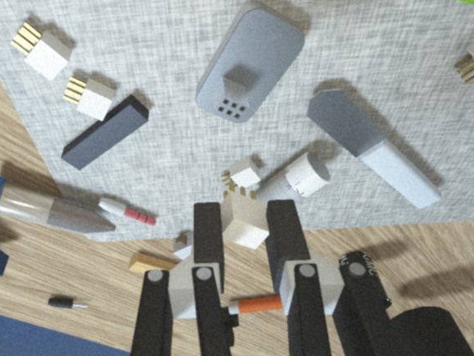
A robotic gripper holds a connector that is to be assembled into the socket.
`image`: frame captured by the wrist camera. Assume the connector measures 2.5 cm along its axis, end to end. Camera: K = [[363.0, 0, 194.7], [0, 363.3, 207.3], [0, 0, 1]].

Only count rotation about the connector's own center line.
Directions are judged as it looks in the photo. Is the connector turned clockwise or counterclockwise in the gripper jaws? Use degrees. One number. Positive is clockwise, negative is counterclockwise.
28.3
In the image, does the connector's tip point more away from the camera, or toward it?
Away
